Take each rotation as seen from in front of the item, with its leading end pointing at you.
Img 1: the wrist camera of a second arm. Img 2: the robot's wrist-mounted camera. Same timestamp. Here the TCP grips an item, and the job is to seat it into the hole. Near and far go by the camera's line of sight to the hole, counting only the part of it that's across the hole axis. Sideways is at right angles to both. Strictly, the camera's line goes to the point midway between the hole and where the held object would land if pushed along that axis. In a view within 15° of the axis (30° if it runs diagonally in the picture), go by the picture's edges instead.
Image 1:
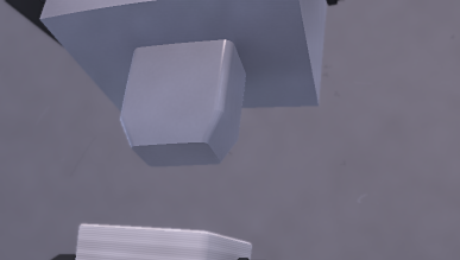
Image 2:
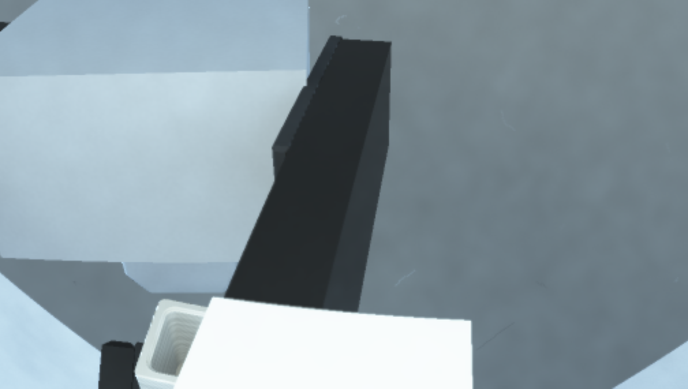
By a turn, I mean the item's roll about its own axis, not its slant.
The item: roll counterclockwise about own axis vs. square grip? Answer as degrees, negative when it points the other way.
-12.0

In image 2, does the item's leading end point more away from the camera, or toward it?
away
